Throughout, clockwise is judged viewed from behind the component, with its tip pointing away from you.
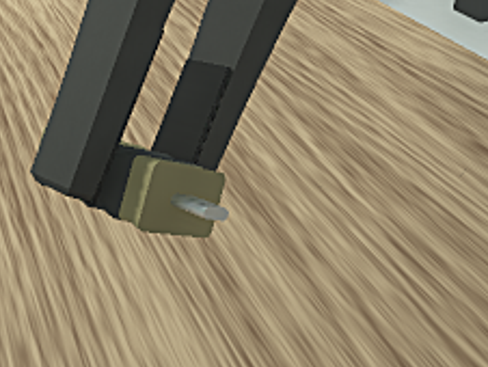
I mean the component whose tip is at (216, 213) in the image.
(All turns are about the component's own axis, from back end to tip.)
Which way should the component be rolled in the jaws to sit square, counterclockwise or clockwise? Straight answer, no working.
counterclockwise
